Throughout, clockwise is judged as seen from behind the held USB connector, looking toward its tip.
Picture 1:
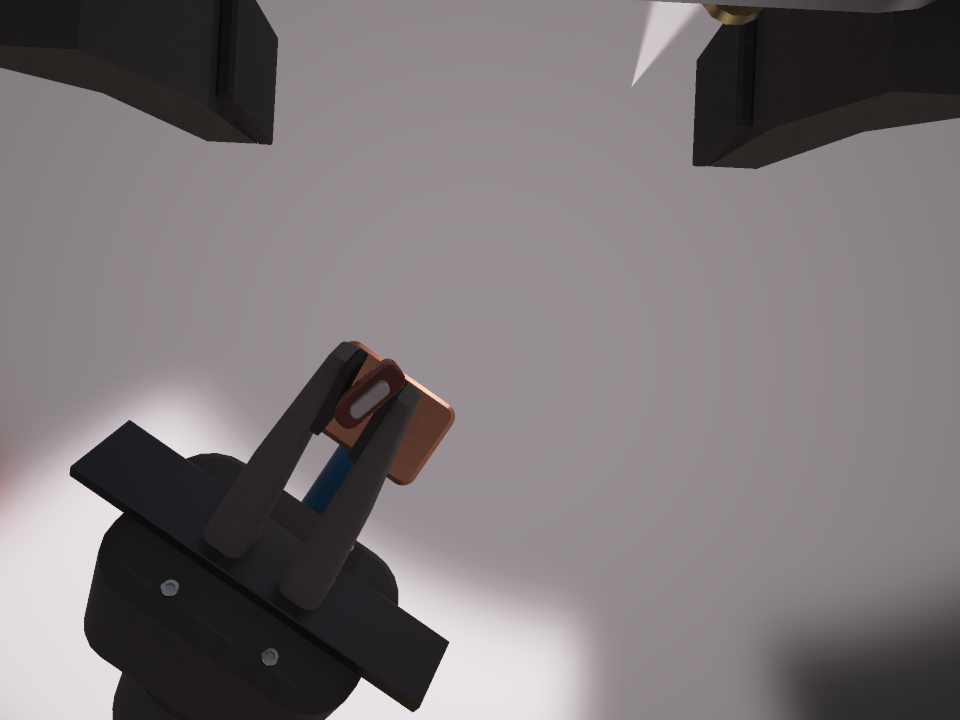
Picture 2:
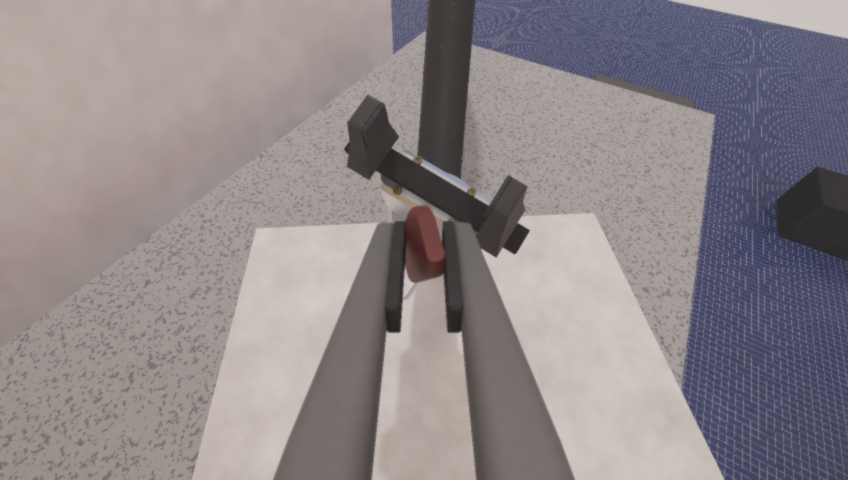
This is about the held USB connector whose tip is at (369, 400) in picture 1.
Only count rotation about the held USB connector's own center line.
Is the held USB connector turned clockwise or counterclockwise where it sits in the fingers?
Counterclockwise
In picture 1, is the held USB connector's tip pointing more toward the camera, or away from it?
Toward
